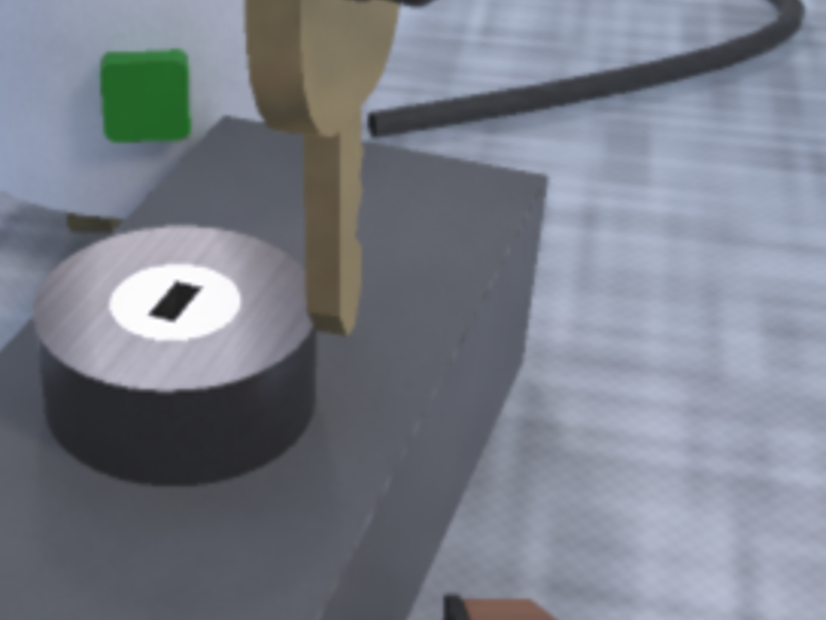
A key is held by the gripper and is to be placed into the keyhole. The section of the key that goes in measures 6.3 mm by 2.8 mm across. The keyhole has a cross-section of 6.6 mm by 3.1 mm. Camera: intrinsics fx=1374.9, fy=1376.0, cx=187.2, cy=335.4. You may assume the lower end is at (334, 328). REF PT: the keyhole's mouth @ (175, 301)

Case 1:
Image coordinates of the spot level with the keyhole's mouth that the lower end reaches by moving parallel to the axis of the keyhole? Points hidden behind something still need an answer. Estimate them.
(332, 407)
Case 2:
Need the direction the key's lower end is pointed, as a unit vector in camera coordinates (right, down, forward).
[0.06, 0.86, 0.50]
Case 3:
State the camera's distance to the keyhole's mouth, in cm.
13.1 cm
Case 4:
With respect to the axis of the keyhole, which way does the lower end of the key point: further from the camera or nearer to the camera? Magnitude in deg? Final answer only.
nearer, 6 degrees
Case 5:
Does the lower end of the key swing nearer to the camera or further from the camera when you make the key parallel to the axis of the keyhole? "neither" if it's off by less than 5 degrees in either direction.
further
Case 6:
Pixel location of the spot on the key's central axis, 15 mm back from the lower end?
(334, 157)
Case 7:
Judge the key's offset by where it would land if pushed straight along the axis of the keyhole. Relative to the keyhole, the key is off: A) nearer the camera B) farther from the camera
A
